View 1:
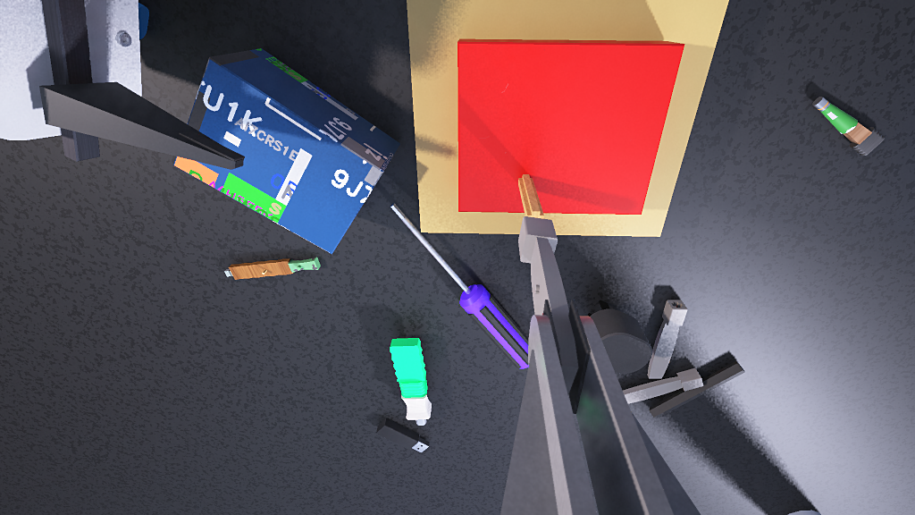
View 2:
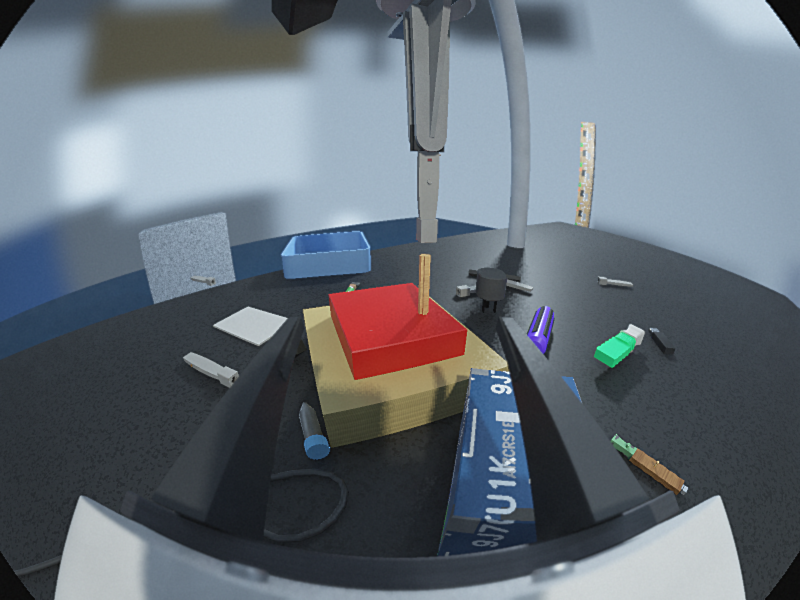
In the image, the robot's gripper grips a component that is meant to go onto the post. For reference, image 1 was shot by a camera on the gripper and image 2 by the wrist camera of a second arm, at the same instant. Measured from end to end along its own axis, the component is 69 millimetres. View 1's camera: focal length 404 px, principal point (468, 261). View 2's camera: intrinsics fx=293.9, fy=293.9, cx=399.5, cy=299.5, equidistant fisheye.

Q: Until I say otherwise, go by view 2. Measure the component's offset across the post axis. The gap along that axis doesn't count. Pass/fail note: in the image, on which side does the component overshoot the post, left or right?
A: Right
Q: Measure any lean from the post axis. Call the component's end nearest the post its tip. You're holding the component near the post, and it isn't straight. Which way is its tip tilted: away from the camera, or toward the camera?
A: away
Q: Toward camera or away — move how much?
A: 1 mm away from the camera.
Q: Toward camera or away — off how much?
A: 1 mm toward the camera.
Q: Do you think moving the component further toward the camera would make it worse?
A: Yes
